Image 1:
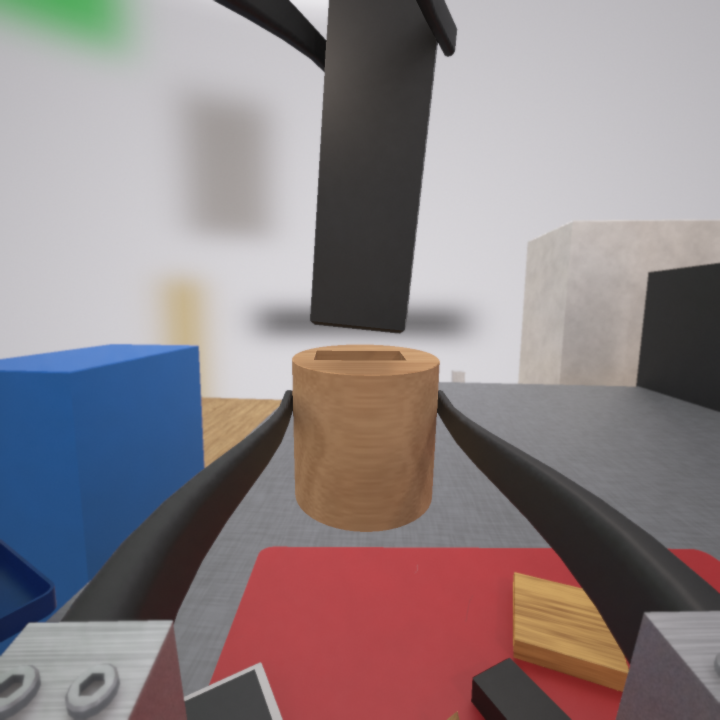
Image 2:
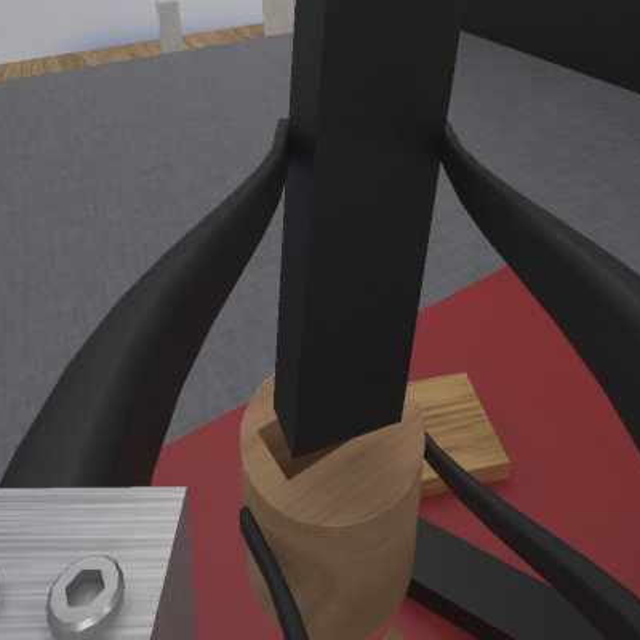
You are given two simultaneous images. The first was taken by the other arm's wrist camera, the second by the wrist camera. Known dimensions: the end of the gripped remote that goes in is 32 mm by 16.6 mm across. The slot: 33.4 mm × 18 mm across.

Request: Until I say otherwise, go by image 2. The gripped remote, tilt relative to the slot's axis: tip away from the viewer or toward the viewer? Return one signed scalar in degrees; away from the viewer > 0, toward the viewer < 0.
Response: -2

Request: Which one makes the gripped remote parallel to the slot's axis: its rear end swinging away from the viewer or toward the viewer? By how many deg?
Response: toward, 2°

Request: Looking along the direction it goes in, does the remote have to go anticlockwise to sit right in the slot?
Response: Yes

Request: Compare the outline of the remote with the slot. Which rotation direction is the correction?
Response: Counterclockwise

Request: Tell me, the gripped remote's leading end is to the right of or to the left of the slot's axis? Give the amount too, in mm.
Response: right, 4.5 mm

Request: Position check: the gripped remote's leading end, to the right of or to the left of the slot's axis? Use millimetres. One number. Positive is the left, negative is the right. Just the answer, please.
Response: -4.5

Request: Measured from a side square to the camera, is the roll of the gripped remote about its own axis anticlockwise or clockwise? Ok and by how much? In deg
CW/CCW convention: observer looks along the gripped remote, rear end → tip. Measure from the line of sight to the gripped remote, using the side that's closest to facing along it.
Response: anticlockwise, 28°

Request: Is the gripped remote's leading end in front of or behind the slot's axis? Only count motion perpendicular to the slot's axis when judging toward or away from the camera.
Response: in front

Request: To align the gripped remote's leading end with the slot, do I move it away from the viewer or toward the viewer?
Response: away

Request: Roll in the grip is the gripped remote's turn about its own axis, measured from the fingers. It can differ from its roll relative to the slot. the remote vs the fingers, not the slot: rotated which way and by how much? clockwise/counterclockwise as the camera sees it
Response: counterclockwise, 23°

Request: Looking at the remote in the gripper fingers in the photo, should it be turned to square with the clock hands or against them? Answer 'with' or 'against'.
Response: with

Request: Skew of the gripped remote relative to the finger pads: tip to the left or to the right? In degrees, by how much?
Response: left, 4°

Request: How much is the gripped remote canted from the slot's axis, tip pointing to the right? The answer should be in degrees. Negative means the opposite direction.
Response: -4

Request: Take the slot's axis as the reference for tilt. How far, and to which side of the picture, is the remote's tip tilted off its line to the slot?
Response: 4° to the left

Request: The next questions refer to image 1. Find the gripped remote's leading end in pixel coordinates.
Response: (359, 326)

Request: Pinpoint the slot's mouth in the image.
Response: (359, 355)

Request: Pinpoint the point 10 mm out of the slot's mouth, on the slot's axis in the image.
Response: (359, 329)

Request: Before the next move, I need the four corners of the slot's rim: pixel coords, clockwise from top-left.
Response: (316, 350), (399, 351), (406, 360), (313, 360)

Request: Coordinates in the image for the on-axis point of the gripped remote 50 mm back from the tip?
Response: (372, 174)

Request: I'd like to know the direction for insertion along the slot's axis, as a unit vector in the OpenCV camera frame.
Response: [-0.01, 0.98, 0.21]

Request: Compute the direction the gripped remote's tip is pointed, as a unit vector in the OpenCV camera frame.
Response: [-0.08, 0.97, 0.21]

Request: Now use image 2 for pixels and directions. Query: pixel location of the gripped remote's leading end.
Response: (336, 417)

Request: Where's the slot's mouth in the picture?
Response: (320, 424)

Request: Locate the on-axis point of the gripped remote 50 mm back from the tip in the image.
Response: (351, 271)

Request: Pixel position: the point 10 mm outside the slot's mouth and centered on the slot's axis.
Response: (321, 400)

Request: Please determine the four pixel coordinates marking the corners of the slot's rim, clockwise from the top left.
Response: (256, 430), (348, 376), (383, 418), (287, 481)

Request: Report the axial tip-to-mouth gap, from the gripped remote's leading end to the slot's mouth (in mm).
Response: 12.0 mm

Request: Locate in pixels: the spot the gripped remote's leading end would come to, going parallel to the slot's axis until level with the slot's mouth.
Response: (336, 447)

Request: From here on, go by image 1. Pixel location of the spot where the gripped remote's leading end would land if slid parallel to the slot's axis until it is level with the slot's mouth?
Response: (359, 360)
